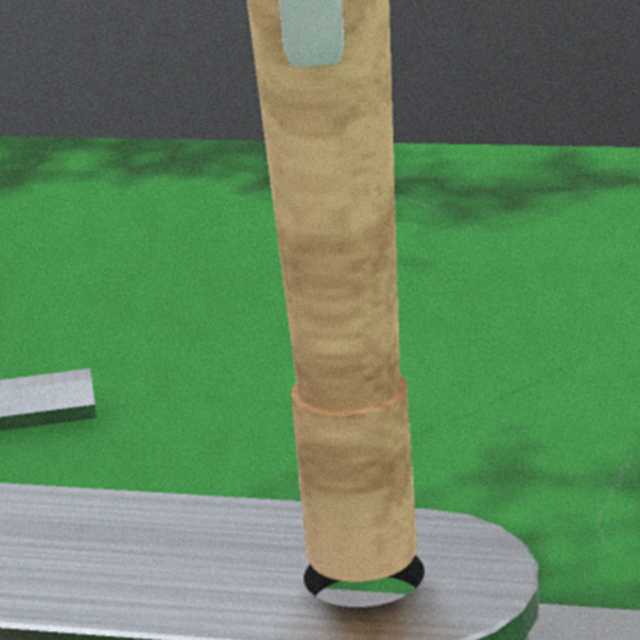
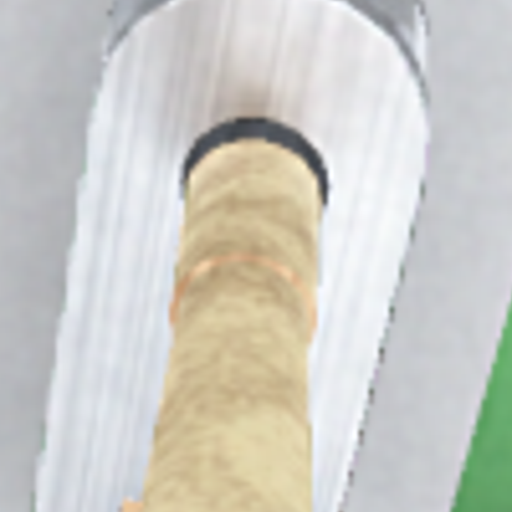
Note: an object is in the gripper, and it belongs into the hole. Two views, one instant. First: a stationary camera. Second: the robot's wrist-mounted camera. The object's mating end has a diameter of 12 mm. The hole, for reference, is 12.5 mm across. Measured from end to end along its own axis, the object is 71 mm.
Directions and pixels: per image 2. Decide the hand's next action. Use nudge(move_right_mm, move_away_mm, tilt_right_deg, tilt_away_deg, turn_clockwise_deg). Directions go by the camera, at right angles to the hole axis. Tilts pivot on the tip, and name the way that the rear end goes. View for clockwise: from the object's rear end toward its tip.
nudge(0.0, 0.0, 0, 0, 0)
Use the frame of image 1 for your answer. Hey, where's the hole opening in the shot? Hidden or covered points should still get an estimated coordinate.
(364, 574)
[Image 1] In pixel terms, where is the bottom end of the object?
(362, 553)
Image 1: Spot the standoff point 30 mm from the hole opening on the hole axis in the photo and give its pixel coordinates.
(344, 322)
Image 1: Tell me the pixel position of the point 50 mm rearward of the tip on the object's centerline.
(327, 113)
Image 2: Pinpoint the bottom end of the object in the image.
(253, 200)
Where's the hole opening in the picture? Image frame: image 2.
(255, 185)
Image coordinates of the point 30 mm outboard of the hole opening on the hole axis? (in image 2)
(239, 368)
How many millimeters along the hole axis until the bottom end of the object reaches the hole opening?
2.6 mm
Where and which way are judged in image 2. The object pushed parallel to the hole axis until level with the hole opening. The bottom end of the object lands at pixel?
(254, 186)
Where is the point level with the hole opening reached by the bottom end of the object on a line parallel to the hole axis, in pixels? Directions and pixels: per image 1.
(363, 574)
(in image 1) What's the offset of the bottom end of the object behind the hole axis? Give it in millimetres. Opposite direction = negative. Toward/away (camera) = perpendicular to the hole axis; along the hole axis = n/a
0.0
